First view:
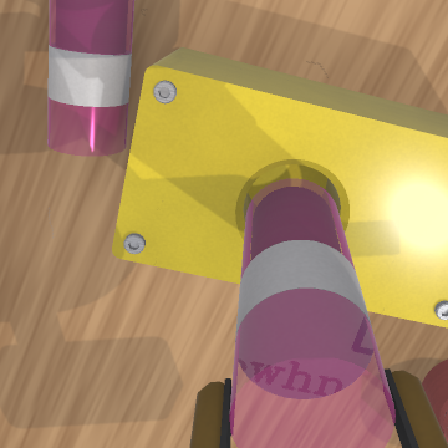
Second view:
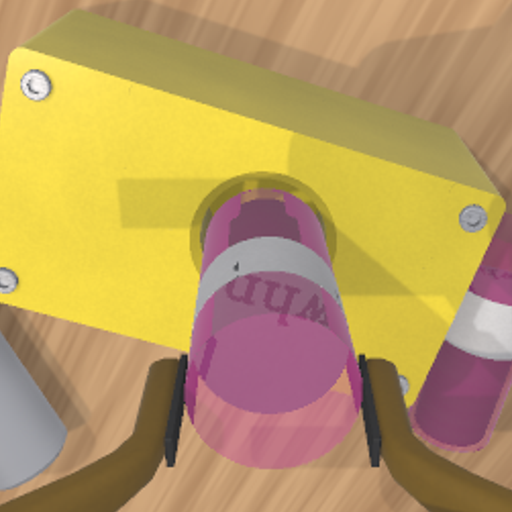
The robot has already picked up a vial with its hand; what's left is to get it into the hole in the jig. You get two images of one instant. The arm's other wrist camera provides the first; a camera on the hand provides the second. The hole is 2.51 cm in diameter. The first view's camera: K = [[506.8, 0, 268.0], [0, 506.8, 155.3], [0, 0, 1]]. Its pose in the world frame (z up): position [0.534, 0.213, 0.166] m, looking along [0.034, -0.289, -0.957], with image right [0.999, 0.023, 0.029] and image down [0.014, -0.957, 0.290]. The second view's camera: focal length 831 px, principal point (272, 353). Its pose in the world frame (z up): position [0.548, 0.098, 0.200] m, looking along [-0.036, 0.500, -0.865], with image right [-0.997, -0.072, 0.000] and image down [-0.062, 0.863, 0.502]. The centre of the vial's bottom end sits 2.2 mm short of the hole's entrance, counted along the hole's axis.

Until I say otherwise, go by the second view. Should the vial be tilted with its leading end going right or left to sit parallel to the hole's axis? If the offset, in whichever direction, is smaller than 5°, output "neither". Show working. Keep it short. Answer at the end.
Leading end at (264, 245)
50 mm back along its center line: (271, 361)
If it were straight, that would be at (261, 382)
The difference has a component of 9.6 px right
At about 7.08 px/mm, that's 9.6 / 7.08 = 1.4 mm
Its tail end leans asin(1.4 / 50) = 2° that way, so its leading end points left
Answer: neither
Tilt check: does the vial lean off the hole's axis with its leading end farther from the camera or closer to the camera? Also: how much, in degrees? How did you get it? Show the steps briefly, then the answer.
If it were straight, the vial would be seen about 23° from end-on
It's seen about 19° from end-on
Its tail end leans 23 - 19 = 4° closer to the camera, so its leading end points farther from the camera
Answer: 4° farther
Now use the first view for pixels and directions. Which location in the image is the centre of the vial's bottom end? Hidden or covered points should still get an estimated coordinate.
(292, 219)
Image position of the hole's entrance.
(292, 213)
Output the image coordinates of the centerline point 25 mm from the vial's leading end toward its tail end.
(297, 277)
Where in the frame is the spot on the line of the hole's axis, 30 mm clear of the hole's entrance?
(304, 274)
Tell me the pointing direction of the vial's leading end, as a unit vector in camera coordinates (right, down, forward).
[0.00, -0.36, 0.93]
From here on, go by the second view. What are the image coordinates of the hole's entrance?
(263, 243)
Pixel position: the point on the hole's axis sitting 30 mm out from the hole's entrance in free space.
(261, 313)
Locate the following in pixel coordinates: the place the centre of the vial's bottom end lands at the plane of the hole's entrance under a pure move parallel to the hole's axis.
(264, 241)
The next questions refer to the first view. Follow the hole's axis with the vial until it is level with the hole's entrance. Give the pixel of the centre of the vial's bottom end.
(291, 215)
